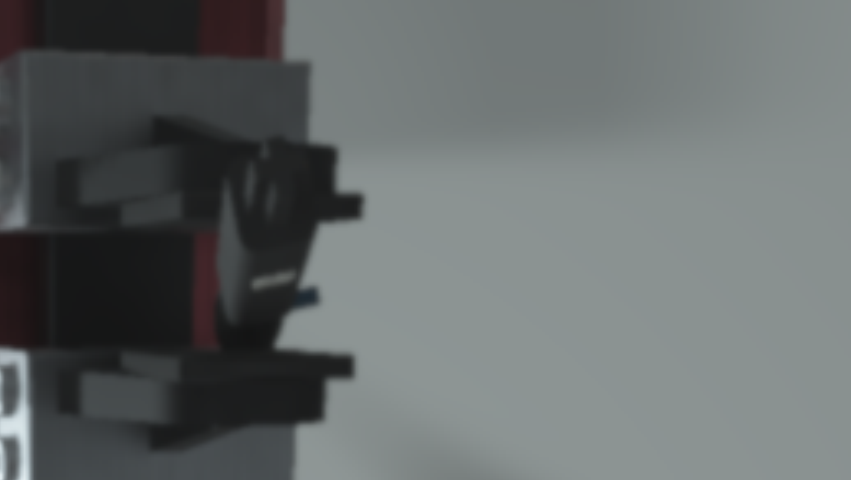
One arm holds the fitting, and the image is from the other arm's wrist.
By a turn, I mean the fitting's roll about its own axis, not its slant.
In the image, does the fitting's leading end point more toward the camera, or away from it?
toward
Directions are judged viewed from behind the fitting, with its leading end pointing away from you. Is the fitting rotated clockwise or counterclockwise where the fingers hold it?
clockwise
